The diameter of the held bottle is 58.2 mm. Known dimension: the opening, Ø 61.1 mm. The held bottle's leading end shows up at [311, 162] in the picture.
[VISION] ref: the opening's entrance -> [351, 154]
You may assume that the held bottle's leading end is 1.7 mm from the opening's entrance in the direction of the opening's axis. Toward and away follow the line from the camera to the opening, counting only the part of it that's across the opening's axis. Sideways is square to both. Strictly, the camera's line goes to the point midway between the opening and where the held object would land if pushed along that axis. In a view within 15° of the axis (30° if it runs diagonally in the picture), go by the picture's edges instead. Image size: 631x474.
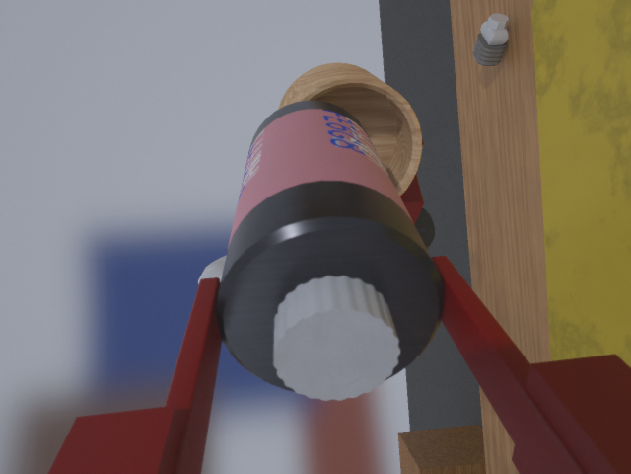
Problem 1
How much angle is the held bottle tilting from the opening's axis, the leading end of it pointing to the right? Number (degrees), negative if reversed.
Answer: 3
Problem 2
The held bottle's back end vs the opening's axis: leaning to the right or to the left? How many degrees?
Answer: 3° left
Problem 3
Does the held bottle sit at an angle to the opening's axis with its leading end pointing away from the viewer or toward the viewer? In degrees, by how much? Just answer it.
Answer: 1° toward
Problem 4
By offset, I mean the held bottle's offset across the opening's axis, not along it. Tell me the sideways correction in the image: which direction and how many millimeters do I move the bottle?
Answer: Right, 18.9 mm
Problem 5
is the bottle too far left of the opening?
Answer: yes
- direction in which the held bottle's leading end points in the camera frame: [-0.07, -0.52, 0.85]
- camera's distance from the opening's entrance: 21.1 cm
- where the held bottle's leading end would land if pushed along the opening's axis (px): [310, 161]
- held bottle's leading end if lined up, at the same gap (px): [351, 155]
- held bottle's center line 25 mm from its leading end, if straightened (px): [316, 181]
